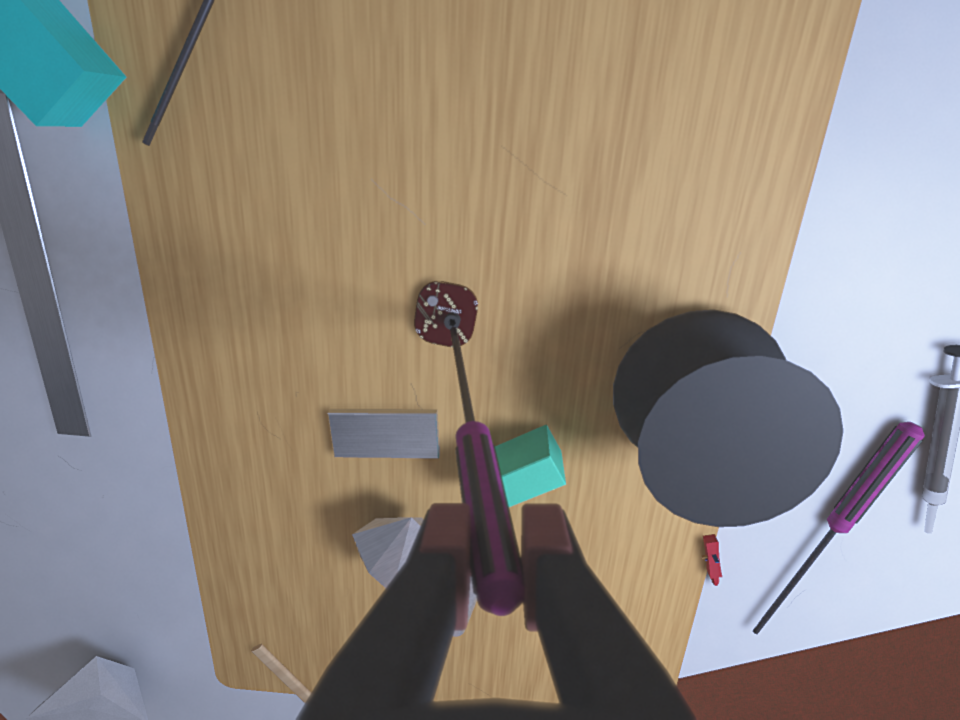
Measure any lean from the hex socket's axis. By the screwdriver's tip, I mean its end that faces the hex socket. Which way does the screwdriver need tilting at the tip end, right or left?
Right
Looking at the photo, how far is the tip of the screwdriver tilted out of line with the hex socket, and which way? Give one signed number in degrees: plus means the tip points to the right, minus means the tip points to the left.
-11°
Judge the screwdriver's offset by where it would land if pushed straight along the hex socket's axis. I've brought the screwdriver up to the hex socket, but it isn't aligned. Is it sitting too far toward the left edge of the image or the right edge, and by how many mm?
The right edge, 2 mm
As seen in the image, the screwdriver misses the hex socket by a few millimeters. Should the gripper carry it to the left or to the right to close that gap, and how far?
To the left, 2 mm
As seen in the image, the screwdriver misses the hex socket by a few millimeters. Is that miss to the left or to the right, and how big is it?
To the right, 2 mm
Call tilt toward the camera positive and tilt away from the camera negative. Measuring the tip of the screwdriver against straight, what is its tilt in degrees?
+2°
